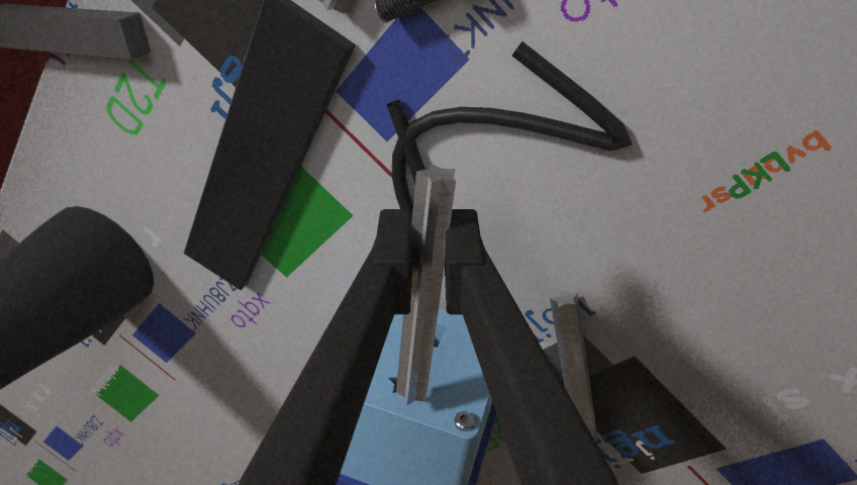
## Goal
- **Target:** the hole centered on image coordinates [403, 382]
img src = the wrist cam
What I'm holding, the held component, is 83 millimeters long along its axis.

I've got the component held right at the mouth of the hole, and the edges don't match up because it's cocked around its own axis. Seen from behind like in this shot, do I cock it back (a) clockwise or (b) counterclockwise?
a

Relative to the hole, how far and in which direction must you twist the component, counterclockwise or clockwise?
Twist it 18° clockwise.

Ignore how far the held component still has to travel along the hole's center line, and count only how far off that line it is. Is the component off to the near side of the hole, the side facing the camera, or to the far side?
near

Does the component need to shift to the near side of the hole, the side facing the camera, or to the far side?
far

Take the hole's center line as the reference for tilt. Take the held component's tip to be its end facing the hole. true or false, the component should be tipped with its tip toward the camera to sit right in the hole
false

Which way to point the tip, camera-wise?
Away from the camera.

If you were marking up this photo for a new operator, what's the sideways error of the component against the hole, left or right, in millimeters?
Right, 3 mm

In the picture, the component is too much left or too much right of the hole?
Too much right
